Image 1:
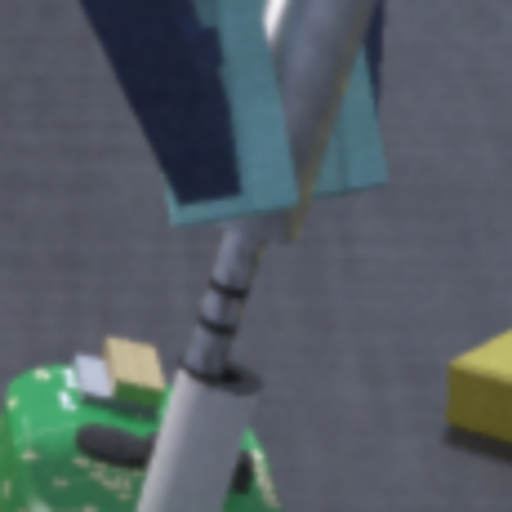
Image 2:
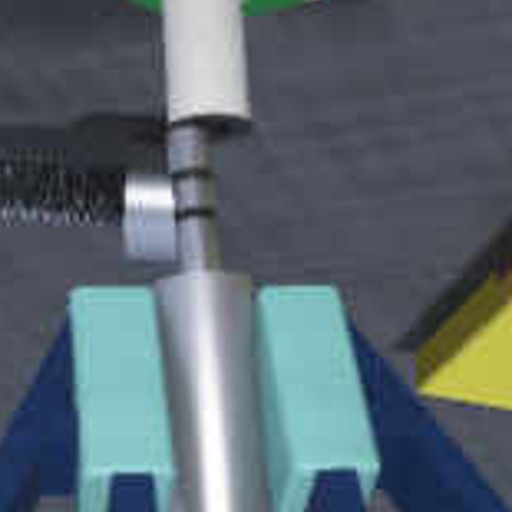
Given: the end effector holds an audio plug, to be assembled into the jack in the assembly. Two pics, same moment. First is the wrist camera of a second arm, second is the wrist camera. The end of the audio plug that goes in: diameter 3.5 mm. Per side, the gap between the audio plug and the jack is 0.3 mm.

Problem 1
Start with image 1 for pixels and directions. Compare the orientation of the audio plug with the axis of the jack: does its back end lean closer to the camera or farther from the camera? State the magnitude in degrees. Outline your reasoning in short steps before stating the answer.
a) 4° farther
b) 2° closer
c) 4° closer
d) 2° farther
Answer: If it were straight, the audio plug would be seen about 70° from end-on
It's seen about 72° from end-on
Its back end leans 72 - 70 = 2° farther from the camera, so its tip points closer to the camera
=> d
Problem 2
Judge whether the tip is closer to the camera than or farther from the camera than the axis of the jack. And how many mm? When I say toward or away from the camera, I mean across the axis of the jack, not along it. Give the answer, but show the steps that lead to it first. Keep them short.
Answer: Image 1: tip at (202, 372), jack at (220, 373)
Image 2: tip at (186, 128), jack at (209, 128)
Let g be the gap along the axis, d the offset away from image 1's camera, and s the offset to the right in image 1
s ≈ -1.6 mm
In image 1 it looks -0.4 mm out along the axis: 0.94 g + 0.34 d = -0.4
In image 2 it looks -2.0 mm across the axis (right is positive): 0.96 d + 0.28 s = -2.0
Solving: g = 0.2 mm, d = -1.6 mm
=> 1.6 mm closer
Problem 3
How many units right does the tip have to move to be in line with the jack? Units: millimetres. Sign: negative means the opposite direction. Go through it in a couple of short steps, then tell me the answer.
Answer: Tip at (202, 372), jack at (220, 373)
Gap along the axis ≈ 0.2 mm
Pushed straight in, it lands at (201, 374)
Its miss has a component of 18.4 px left
Scale that way ≈ 11.51 px/mm
Offset = 18.4 / 11.51 = 1.6 mm
=> 1.6
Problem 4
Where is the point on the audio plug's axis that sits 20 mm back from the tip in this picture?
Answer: (270, 159)
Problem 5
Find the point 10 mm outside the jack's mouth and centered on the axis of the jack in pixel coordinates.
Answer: (252, 269)
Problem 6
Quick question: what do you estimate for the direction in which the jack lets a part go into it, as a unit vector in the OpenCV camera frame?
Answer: [-0.25, 0.92, 0.30]
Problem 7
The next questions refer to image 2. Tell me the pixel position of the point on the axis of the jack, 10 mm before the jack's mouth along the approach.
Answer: (215, 238)
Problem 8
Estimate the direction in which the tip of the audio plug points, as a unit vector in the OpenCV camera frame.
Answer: [-0.04, -0.96, 0.28]
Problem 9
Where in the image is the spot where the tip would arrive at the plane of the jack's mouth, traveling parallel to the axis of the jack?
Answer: (186, 126)
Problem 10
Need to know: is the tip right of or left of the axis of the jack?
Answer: left
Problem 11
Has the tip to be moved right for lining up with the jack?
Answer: yes
